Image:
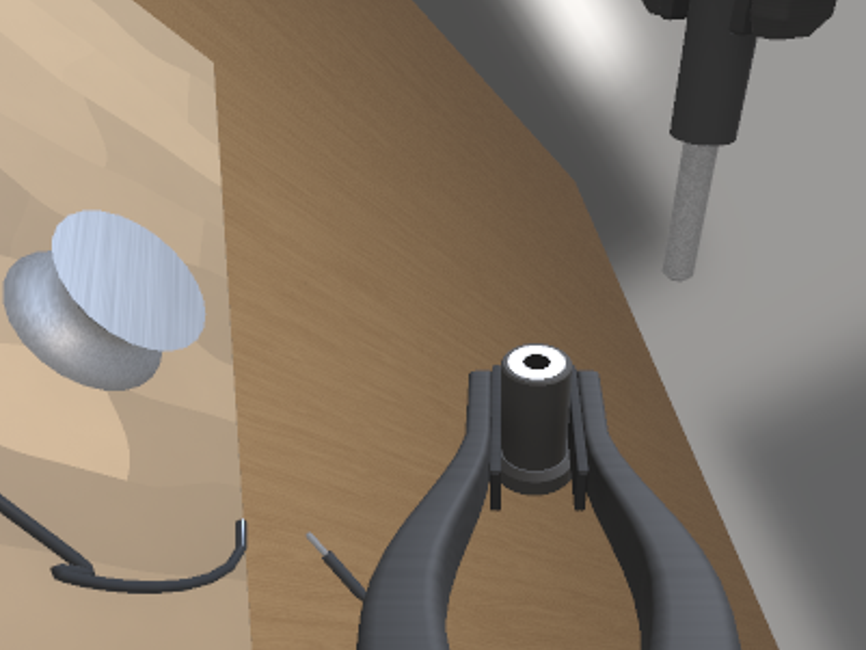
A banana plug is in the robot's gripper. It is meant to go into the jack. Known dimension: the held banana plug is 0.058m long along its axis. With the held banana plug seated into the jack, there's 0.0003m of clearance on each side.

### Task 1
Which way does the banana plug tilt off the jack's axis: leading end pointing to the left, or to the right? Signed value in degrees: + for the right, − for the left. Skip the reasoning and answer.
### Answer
-1
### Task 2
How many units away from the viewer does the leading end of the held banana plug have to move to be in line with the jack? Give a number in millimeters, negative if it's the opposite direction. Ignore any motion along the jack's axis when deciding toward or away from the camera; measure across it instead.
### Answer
+12.5
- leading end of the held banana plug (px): [677, 276]
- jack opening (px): [536, 362]
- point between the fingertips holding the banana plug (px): [725, 23]
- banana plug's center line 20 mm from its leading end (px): [705, 117]
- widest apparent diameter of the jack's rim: 27 px
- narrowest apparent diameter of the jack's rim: 16 px
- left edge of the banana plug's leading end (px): [666, 275]
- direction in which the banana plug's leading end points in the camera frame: [-0.02, 0.80, 0.59]
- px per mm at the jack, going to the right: 6.1
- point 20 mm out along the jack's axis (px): [540, 251]
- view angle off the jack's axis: 55 degrees
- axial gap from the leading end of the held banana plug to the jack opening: 24.2 mm
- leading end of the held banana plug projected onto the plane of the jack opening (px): [654, 421]
